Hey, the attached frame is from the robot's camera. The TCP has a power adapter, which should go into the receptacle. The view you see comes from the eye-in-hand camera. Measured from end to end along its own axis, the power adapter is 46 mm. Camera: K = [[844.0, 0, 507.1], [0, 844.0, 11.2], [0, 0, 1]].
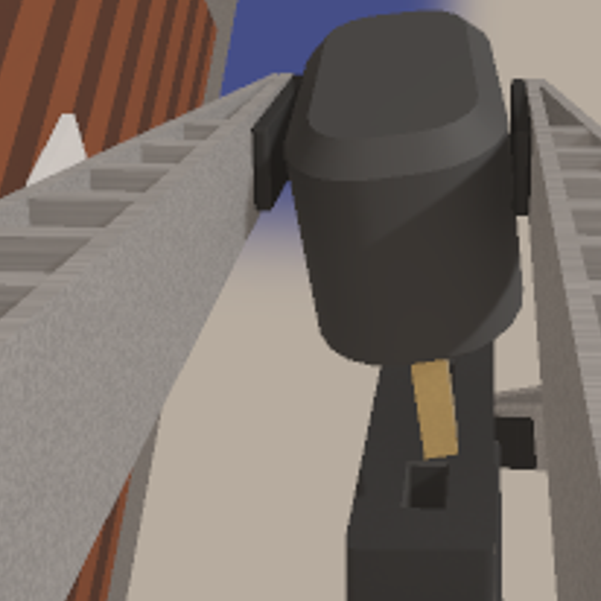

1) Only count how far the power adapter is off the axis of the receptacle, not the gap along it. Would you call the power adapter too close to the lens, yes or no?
Yes

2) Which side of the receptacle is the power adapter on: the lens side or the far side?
the lens side

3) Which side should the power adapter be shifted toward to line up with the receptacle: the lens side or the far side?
the far side

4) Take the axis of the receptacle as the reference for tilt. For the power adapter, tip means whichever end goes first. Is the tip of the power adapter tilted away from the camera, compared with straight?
Yes

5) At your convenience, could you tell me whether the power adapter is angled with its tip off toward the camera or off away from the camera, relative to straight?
Away

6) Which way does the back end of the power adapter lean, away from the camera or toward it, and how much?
Toward the camera, 8.1 degrees.

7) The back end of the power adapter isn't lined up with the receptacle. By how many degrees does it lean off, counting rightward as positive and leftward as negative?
-6.7°

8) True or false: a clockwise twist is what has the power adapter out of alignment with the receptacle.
False

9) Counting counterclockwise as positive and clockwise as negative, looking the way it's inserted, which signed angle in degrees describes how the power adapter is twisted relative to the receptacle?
5.2°

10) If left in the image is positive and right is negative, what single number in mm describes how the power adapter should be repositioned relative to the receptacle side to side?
+0.8 mm

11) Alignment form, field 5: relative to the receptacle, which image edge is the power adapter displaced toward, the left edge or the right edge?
Right edge

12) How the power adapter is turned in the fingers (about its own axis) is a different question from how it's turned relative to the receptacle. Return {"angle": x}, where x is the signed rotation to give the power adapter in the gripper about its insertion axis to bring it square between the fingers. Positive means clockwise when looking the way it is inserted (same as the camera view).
{"angle": 5.7}

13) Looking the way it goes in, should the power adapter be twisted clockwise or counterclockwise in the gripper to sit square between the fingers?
It should be twisted clockwise in the gripper.

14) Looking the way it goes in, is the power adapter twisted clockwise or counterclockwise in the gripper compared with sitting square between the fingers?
It's twisted counterclockwise in the gripper.
